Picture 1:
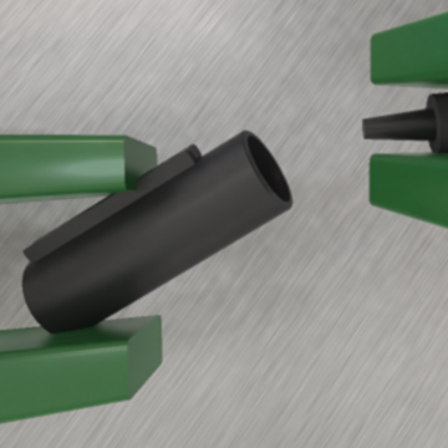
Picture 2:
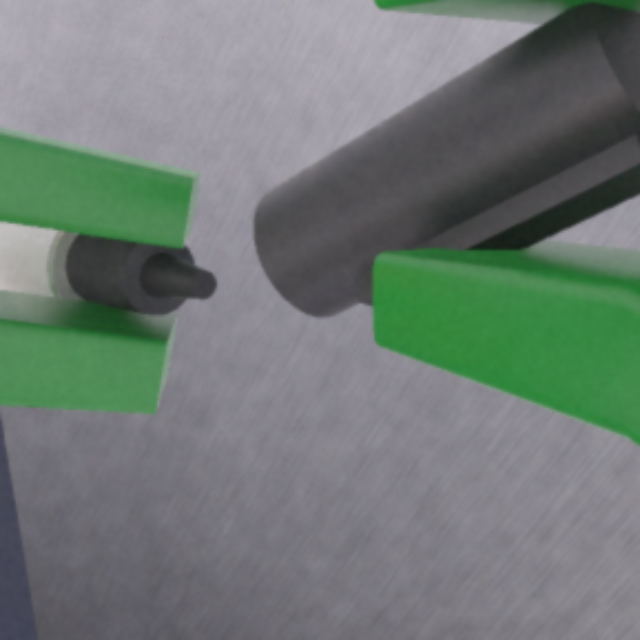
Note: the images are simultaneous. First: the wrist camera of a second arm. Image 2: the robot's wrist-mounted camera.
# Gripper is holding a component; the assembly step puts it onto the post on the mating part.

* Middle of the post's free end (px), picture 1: (363, 129)
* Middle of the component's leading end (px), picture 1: (269, 168)
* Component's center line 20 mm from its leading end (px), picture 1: (164, 231)
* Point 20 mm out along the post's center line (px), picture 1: (234, 138)
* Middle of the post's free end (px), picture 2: (204, 285)
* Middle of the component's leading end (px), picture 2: (304, 251)
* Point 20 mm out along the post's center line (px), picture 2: (303, 307)
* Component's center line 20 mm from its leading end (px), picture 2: (451, 170)
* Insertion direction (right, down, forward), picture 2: [-0.58, 0.05, 0.81]
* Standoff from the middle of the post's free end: 15.1 mm
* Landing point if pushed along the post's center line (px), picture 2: (230, 240)
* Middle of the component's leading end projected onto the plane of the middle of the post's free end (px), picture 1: (363, 161)

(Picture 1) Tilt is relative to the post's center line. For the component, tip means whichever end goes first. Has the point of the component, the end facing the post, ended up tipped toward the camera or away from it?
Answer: Toward the camera

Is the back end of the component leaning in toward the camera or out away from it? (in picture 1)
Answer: away

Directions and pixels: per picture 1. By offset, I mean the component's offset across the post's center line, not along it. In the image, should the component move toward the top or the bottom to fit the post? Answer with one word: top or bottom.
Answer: top

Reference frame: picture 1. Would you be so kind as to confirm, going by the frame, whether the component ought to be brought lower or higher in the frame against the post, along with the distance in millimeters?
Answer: Higher, 5.1 mm

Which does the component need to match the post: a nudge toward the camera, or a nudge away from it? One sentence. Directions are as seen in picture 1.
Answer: It needs a nudge toward the camera.

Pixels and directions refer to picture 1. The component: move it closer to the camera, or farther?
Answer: Closer

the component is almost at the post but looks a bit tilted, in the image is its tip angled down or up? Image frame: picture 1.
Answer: its tip is angled up.

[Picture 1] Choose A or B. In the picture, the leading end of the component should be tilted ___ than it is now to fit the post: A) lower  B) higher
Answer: A

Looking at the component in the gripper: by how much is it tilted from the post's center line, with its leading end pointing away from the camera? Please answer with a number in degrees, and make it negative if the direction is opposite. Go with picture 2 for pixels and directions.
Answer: -9
